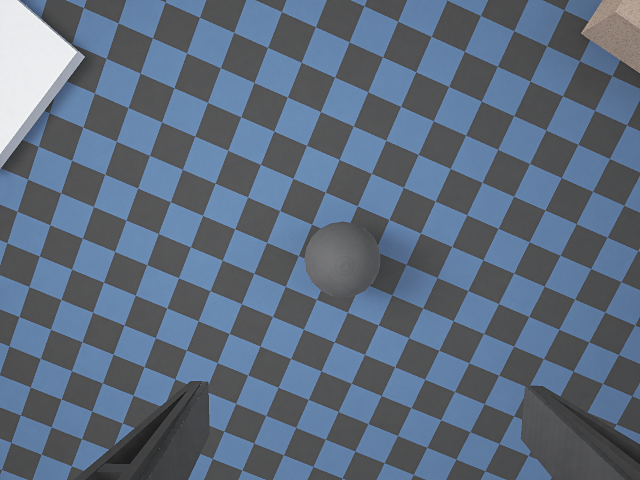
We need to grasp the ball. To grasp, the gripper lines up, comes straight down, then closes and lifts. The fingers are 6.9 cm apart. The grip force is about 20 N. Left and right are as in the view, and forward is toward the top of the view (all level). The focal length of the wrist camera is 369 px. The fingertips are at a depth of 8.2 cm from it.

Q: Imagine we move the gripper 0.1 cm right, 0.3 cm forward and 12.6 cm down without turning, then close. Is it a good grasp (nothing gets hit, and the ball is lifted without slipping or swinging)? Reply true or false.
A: true

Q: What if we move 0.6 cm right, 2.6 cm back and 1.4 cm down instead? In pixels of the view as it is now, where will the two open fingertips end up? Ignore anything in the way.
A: [252, 469] and [512, 473]

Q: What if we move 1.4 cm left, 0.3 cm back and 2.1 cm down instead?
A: [181, 376] and [429, 379]

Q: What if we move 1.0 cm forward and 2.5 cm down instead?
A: [234, 326] and [477, 329]

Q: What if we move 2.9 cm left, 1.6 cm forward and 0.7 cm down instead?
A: [94, 325] and [387, 329]

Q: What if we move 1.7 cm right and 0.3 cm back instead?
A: [288, 421] and [600, 426]

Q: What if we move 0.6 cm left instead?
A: [180, 407] and [492, 412]

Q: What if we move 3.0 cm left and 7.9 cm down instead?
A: [196, 303] and [355, 305]
